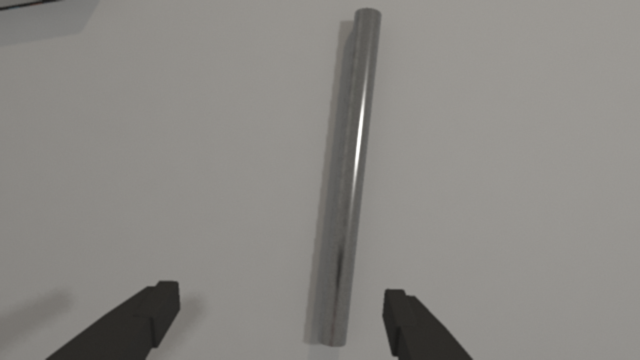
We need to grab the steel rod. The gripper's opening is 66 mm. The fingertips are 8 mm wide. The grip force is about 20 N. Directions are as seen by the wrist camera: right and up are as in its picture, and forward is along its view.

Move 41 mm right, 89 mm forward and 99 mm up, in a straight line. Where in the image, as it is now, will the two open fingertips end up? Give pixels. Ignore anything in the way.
(312, 69) and (430, 74)

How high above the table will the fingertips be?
41 mm

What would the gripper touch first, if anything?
Nothing
